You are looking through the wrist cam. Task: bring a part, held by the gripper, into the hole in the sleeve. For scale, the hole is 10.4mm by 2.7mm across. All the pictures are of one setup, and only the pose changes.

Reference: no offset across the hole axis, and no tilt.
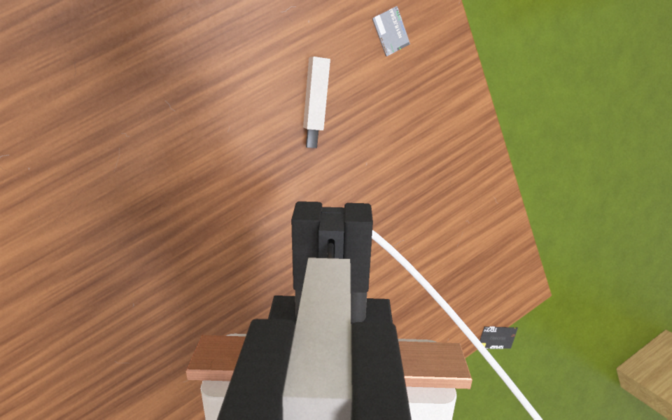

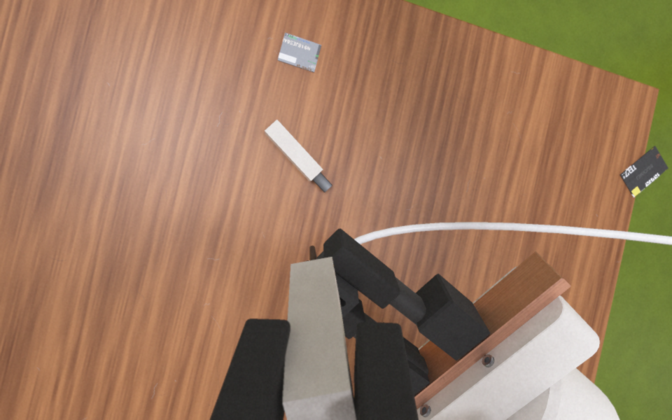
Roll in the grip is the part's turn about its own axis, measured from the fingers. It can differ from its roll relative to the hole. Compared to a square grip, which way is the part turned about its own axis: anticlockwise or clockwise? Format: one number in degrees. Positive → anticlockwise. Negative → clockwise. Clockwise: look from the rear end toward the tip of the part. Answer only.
10.4

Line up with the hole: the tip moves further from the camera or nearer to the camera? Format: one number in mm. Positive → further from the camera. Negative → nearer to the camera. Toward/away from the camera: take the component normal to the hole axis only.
15.0

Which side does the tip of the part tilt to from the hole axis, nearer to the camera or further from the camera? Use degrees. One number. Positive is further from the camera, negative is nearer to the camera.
-0.1

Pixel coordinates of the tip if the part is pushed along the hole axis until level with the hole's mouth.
(314, 257)

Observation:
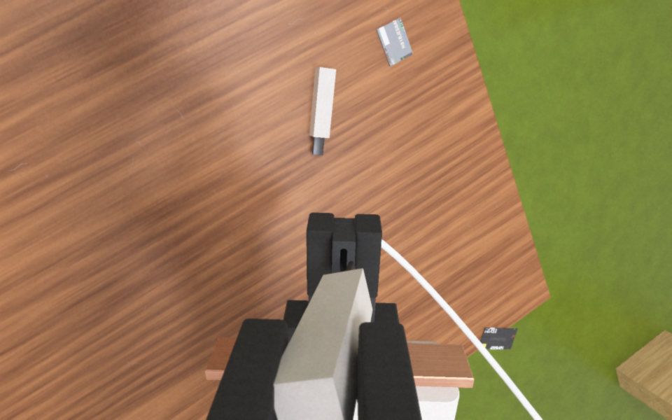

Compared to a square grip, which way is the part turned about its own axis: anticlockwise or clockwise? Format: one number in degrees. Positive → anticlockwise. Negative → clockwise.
14.8

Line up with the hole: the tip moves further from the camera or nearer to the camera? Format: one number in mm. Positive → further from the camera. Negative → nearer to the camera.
1.7

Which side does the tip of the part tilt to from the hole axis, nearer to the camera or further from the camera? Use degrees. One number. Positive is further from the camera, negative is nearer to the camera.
7.6

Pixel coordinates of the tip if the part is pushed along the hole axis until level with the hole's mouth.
(353, 257)

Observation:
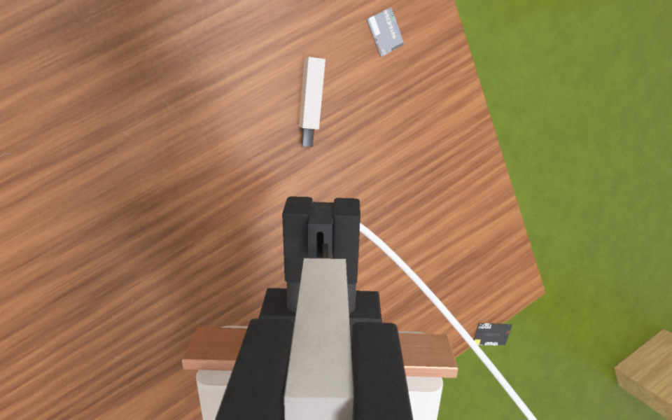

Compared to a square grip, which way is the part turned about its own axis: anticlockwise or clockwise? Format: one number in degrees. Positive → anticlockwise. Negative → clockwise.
0.0

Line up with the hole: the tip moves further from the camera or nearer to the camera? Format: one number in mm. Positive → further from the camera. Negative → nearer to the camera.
0.6

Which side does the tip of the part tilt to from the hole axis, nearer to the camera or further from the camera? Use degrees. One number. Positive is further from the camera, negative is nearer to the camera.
0.4

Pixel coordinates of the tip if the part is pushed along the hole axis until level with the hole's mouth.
(326, 244)

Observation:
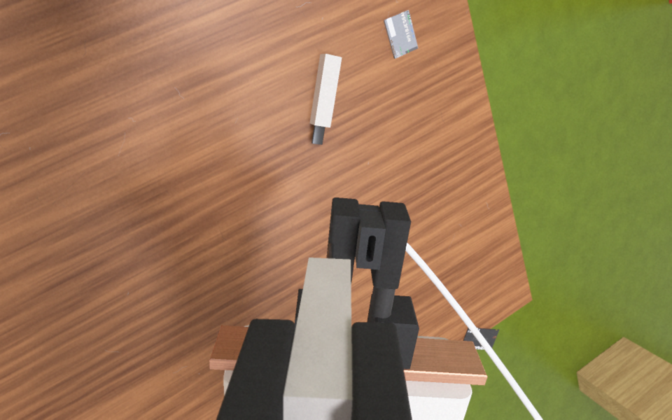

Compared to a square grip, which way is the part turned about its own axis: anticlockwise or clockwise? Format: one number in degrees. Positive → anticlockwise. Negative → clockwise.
-1.1

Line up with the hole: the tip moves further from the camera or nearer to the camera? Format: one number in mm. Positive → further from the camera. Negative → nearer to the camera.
2.2

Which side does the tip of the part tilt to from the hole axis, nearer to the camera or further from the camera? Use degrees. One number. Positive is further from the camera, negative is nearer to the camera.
0.6

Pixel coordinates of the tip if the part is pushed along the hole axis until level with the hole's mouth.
(330, 247)

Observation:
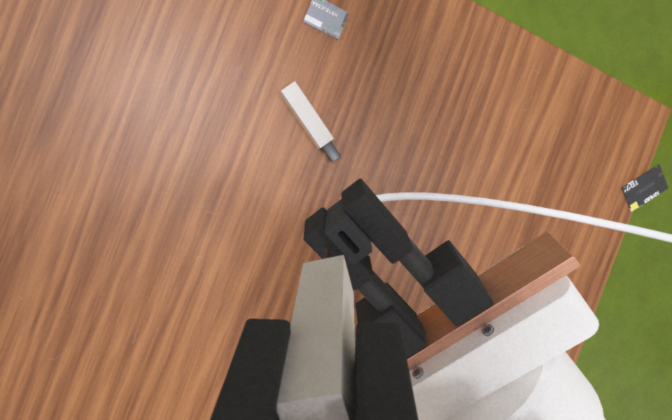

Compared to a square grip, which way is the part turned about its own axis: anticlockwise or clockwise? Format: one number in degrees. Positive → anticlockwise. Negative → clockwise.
14.8

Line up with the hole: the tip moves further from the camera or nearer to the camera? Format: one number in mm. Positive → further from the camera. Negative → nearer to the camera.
-2.4

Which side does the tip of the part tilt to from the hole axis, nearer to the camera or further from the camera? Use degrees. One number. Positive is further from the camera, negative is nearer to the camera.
0.0

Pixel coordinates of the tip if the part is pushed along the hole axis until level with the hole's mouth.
(331, 247)

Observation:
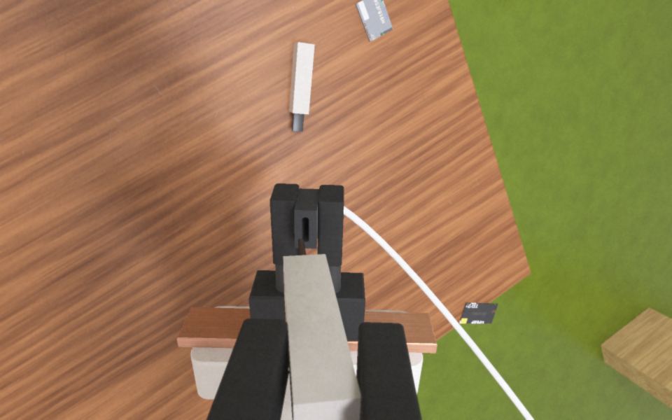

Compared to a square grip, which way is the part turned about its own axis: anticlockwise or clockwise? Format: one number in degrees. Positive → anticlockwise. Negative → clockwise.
0.0

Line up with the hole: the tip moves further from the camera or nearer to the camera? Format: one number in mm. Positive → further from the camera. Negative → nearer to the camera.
2.0

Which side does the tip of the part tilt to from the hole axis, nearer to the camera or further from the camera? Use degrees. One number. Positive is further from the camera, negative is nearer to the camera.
1.7

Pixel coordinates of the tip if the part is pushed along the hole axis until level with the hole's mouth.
(305, 225)

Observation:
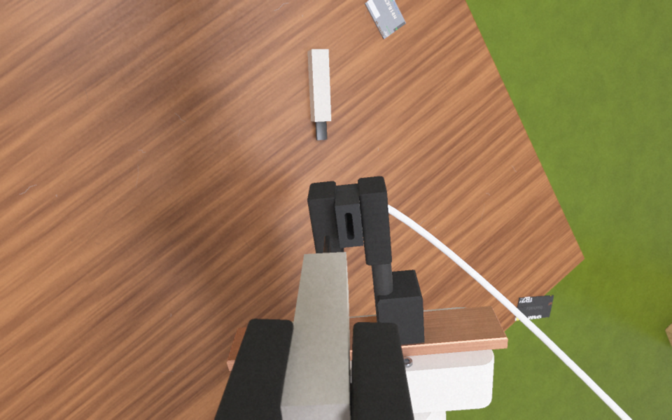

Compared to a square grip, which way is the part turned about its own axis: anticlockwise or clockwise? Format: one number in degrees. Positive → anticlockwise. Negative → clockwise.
4.7

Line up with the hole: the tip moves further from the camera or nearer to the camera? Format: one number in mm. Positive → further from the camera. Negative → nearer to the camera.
-4.6

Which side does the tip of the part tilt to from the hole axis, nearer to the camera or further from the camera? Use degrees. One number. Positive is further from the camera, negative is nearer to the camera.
-3.1

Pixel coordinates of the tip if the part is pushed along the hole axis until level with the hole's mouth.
(329, 237)
